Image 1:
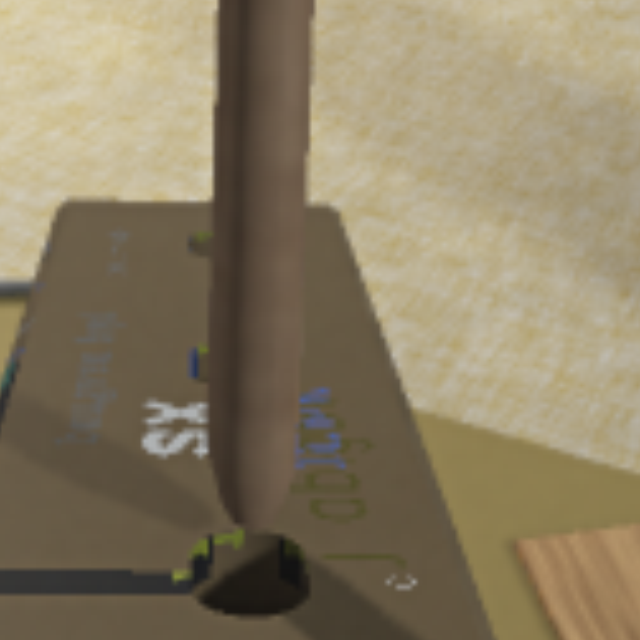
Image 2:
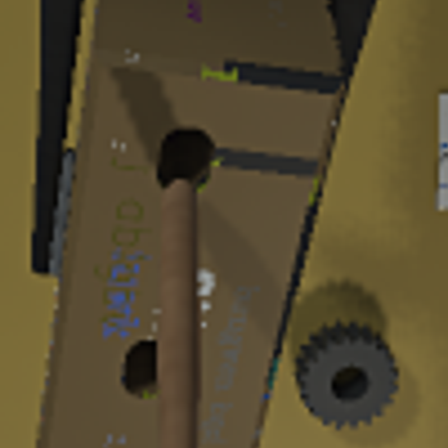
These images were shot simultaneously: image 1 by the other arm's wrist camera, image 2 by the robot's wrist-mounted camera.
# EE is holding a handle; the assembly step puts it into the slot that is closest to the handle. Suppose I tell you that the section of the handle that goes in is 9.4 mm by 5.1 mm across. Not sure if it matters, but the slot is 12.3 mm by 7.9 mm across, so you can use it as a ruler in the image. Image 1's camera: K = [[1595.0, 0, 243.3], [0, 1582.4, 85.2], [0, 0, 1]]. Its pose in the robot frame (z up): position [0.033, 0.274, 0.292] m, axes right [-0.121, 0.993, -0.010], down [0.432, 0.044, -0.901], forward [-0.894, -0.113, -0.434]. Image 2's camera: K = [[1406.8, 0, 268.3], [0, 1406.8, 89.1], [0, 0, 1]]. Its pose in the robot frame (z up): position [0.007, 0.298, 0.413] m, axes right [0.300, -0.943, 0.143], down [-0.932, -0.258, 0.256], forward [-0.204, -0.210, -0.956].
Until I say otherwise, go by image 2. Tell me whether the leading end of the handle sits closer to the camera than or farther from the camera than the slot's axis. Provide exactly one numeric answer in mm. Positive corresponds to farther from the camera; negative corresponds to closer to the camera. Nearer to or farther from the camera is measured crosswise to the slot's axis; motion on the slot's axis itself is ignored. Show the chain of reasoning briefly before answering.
Image 2: leading end at (181, 194), slot at (185, 162)
Image 1: leading end at (248, 510), slot at (249, 571)
Let g be the gap along the axis, d the offset away from image 2's camera, and s the offset to the right in image 2
s ≈ -0.7 mm
In image 2 it looks 4.7 mm out along the axis: 0.54 g + 0.84 d = 4.7
In image 1 it looks 4.0 mm out along the axis: 0.89 g + 0.45 d - 0.09 s = 4.0
Solving: g = 2.4 mm, d = 4.1 mm
=> 4.1
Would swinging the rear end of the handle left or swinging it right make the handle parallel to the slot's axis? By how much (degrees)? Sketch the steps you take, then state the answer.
Leading end at (181, 194)
30 mm back along its center line: (179, 326)
If it were straight, that would be at (181, 325)
The difference has a component of 1.8 px left
At about 7.76 px/mm, that's 1.8 / 7.76 = 0.2 mm
Its rear end leans asin(0.2 / 30) = 0° that way
=> 0 deg
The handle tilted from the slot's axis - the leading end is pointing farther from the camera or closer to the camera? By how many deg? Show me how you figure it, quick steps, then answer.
Leading end at (181, 194)
30 mm back along its center line: (179, 326)
If it were straight, that would be at (181, 325)
The difference has a component of 1.2 px farther from the camera
At about 6.07 px/mm, that's 1.2 / 6.07 = 0.2 mm
Its rear end leans asin(0.2 / 30) = 0° that way
=> 0 deg
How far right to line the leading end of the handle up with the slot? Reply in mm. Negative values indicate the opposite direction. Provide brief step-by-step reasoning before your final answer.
Leading end at (181, 194), slot at (185, 162)
Gap along the axis ≈ 2.4 mm
Pushed straight in, it lands at (180, 185)
Its miss has a component of 4.6 px left
Scale that way ≈ 6.75 px/mm
Offset = 4.6 / 6.75 = 0.7 mm
=> 0.7
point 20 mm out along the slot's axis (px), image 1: (256, 287)
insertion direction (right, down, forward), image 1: [-0.02, 0.98, 0.18]
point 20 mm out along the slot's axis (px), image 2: (186, 242)
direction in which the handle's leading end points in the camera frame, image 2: [-0.05, -0.50, 0.86]
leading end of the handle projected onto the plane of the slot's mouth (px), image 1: (247, 543)
